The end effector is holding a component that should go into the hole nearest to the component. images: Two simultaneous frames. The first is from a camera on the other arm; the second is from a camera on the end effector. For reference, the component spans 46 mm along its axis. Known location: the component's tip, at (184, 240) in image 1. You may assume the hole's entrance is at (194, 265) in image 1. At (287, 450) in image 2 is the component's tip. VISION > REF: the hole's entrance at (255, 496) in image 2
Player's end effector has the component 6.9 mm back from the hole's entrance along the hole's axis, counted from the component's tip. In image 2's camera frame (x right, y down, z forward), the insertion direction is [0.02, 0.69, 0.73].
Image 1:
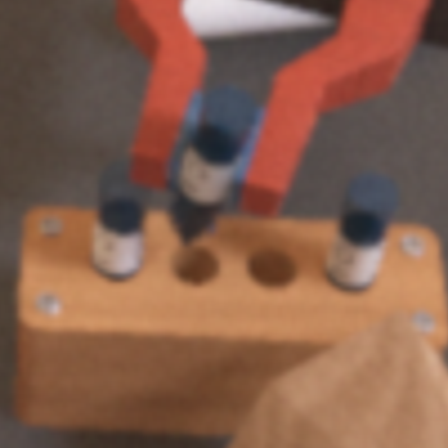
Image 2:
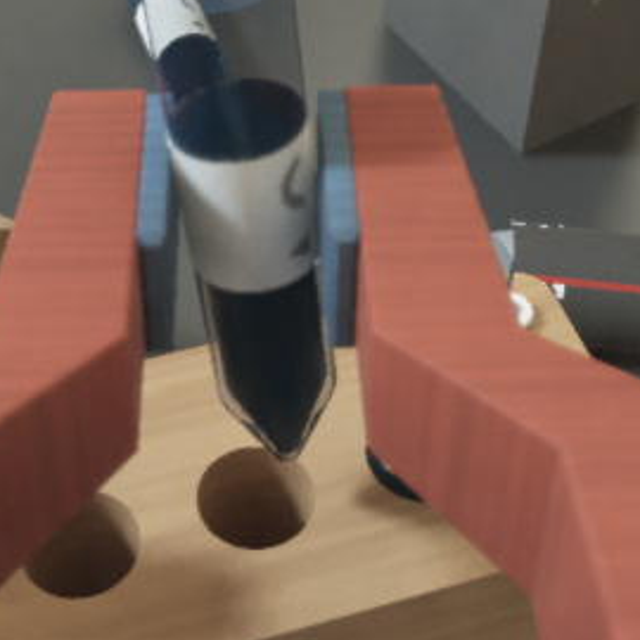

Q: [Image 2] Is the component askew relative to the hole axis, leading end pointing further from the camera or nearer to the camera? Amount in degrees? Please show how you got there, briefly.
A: If it were straight, the component would be seen about 34° from end-on
It's seen about 40° from end-on
Its top leans 40 - 34 = 6° further from the camera, so its leading end points nearer to the camera
Final answer: nearer, 6°

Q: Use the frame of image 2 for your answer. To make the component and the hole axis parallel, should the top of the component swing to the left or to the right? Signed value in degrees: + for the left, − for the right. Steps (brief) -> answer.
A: Leading end at (287, 450)
30 mm back along its center line: (245, 174)
If it were straight, that would be at (291, 206)
The difference has a component of 46.0 px to the left
At about 14.35 px/mm, that's 46.0 / 14.35 = 3.2 mm
Its top leans asin(3.2 / 30) = 6° that way, so its leading end points to the right
Final answer: -6

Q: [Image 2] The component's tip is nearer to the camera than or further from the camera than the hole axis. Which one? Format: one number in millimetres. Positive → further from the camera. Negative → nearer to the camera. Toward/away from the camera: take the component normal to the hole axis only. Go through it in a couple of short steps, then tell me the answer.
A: Image 2: leading end at (287, 450), hole at (255, 496)
Image 1: leading end at (184, 240), hole at (194, 265)
Let g be the gap along the axis, d the offset away from image 2's camera, and s the offset to the right in image 2
s ≈ 2.7 mm
In image 2 it looks 3.7 mm out along the axis: 0.53 g + 0.85 d - 0.02 s = 3.7
In image 1 it looks 4.4 mm out along the axis: 0.61 g - 0.78 d + 0.11 s = 4.4
Solving: g = 6.9 mm, d = 0.1 mm
Final answer: 0.1
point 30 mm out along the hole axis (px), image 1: (211, 168)
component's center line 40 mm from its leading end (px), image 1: (223, 129)
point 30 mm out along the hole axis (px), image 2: (252, 273)
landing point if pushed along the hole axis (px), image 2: (286, 495)
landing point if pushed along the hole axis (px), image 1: (181, 261)

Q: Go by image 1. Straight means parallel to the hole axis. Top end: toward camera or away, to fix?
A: away
